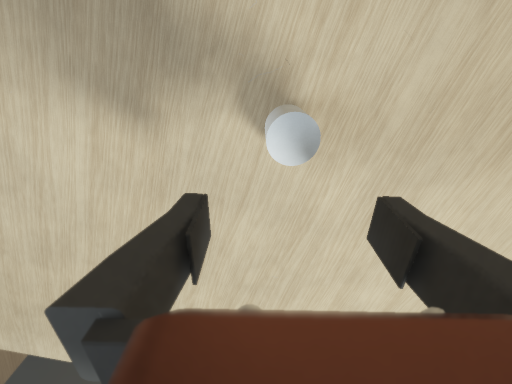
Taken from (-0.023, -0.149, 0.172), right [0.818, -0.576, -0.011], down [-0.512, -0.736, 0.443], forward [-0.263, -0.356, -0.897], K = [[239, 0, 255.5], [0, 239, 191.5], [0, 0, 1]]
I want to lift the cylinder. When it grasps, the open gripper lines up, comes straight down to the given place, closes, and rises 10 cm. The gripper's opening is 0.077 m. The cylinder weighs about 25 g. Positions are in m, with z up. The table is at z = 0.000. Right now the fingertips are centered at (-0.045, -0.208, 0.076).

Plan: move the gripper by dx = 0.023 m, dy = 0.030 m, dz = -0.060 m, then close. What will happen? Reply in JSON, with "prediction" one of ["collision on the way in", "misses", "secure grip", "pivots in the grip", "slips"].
{"prediction": "secure grip"}

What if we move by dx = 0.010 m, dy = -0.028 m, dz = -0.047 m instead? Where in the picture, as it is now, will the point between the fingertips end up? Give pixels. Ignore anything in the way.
(316, 201)

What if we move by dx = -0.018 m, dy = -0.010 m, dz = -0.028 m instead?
(268, 217)

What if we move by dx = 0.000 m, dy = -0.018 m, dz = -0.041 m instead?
(297, 202)

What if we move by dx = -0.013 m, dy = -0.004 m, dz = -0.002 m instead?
(271, 233)
